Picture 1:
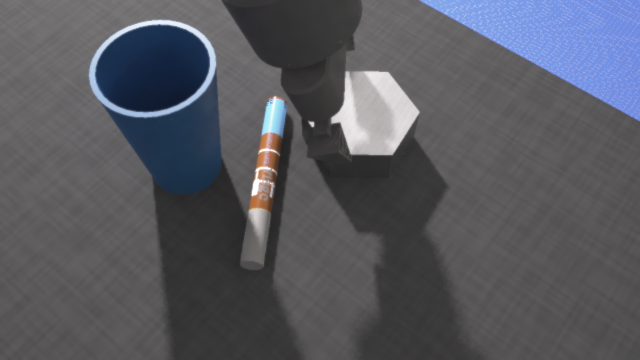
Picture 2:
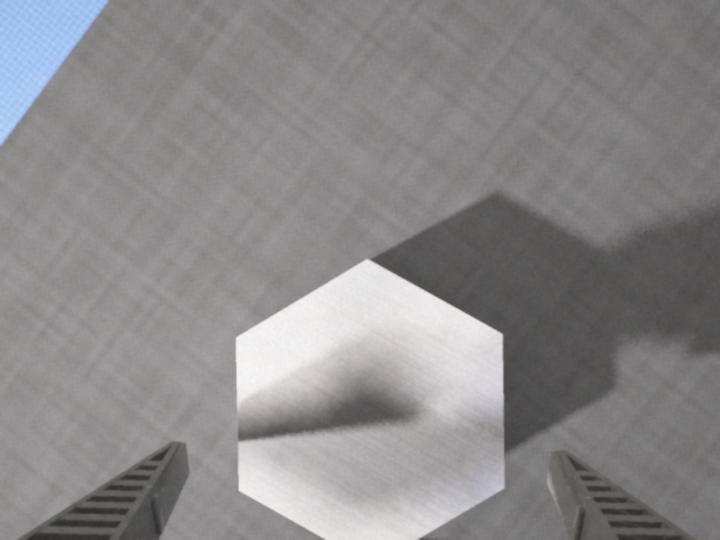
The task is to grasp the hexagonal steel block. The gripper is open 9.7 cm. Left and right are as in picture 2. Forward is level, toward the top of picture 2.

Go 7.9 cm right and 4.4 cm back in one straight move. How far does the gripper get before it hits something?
About 3.7 cm
